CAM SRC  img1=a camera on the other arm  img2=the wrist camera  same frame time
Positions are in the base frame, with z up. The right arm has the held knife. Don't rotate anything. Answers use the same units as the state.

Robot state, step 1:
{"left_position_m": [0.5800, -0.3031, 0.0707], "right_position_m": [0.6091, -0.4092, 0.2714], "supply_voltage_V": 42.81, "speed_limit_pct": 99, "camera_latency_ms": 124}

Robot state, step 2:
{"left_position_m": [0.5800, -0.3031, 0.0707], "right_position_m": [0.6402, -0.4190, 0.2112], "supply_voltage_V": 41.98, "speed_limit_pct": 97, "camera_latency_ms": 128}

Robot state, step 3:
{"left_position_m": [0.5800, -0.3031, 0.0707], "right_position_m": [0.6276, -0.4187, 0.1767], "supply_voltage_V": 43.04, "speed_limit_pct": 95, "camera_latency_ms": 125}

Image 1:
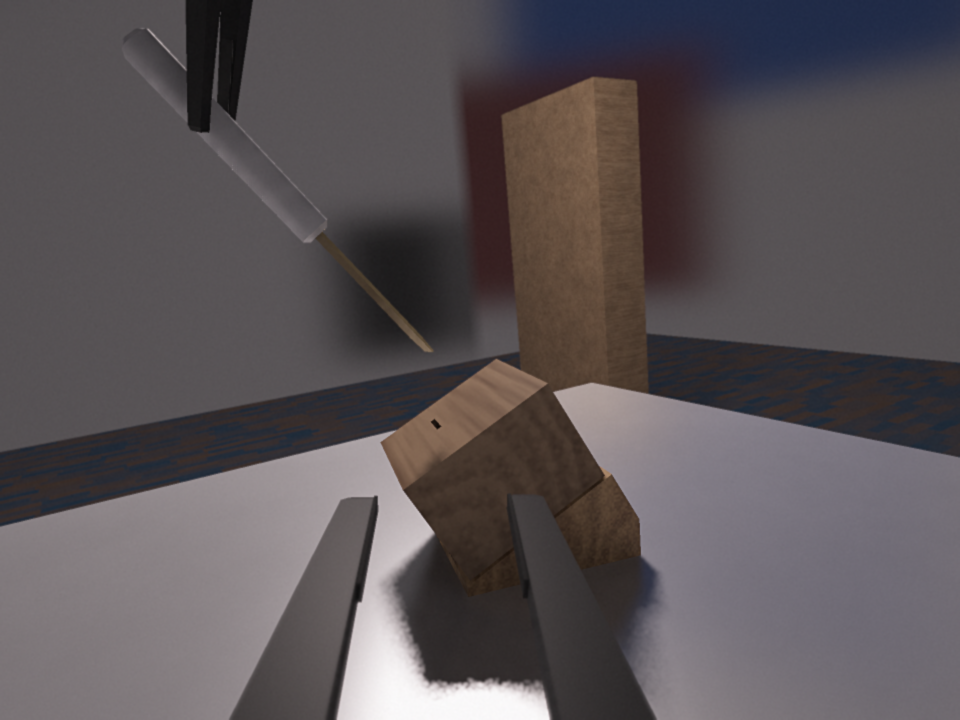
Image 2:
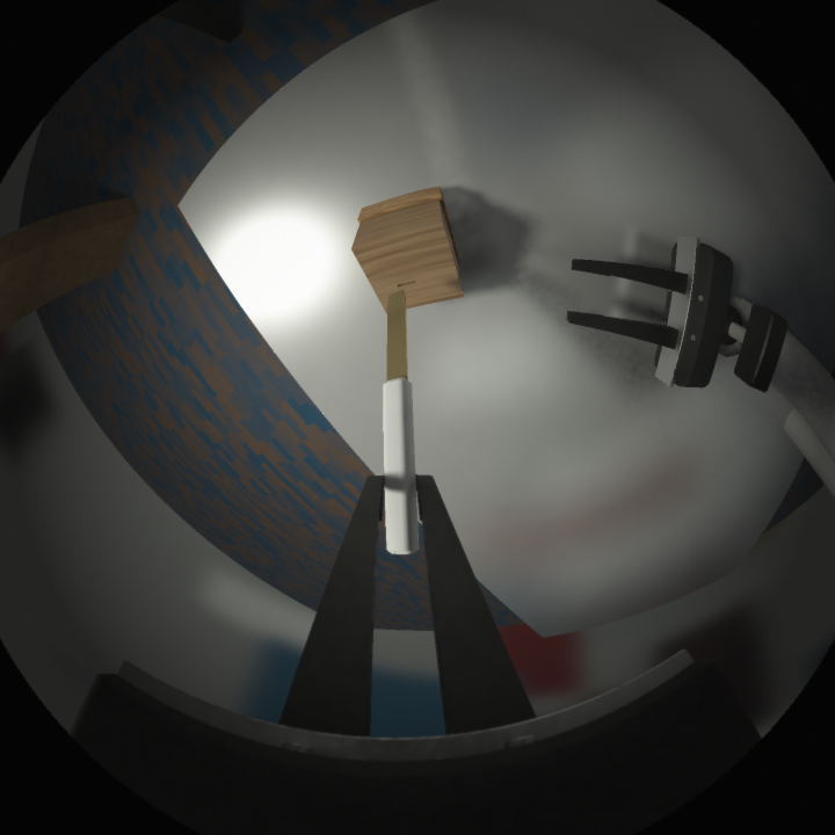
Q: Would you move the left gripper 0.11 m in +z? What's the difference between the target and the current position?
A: [0.0000, 0.0000, 0.1100]
